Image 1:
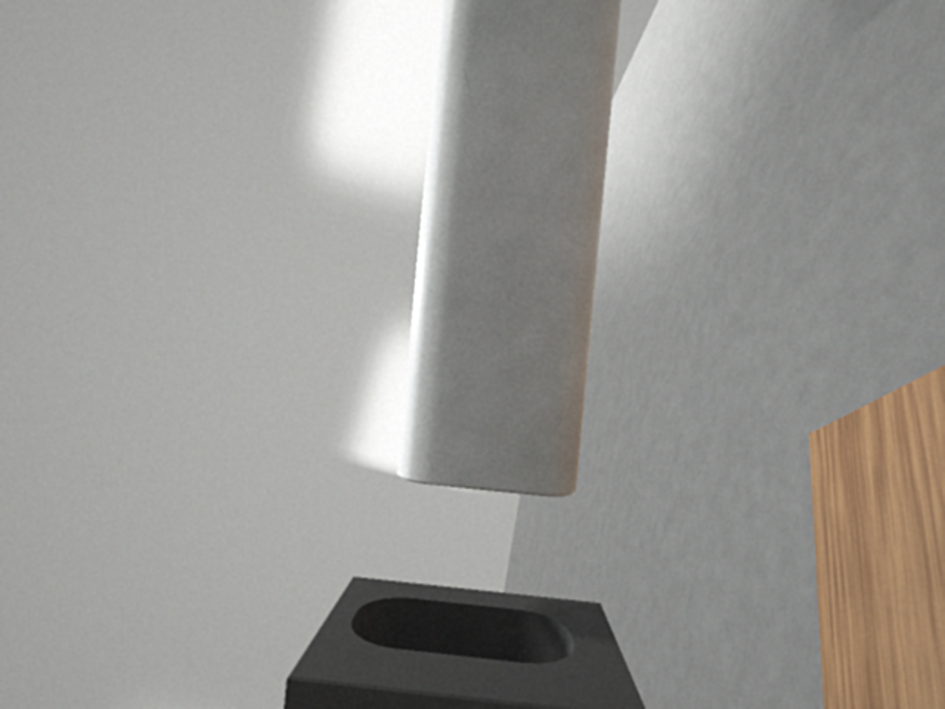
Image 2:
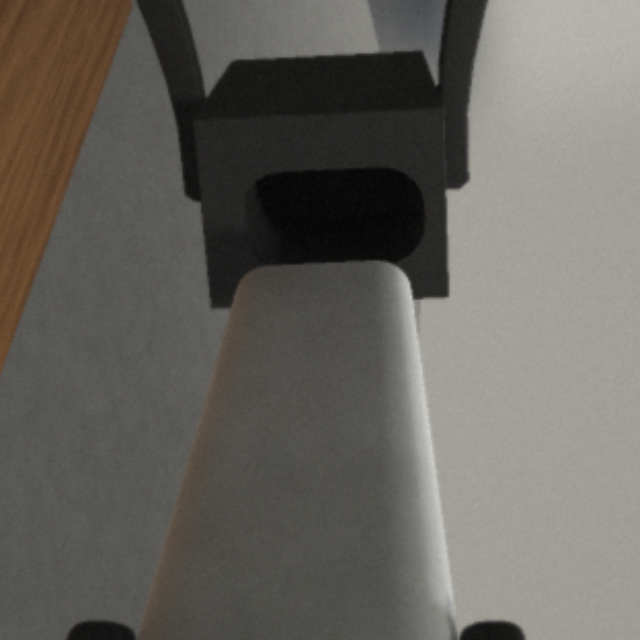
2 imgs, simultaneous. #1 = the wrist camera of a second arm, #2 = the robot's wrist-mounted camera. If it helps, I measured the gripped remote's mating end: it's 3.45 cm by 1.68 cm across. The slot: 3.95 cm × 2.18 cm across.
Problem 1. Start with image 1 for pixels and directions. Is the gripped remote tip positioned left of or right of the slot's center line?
right

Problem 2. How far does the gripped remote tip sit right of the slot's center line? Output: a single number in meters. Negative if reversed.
+0.0020

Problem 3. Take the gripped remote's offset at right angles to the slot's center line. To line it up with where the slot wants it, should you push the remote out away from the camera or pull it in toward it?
Pull in

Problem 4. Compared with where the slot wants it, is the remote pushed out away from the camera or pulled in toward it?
Pushed out
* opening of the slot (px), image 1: (462, 627)
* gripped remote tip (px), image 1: (486, 482)
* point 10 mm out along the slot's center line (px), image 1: (467, 572)
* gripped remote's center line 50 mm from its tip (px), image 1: (510, 227)
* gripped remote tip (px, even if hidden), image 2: (323, 302)
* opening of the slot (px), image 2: (333, 218)
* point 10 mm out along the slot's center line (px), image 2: (332, 232)
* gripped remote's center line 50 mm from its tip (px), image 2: (315, 416)
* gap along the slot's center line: 0.0245 m
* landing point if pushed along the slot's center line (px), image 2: (326, 262)
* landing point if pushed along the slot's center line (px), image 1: (475, 606)

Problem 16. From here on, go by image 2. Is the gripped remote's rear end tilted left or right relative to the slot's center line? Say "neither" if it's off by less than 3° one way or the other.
neither

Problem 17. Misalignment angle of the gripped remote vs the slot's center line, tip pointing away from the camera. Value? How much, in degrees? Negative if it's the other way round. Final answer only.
0.0
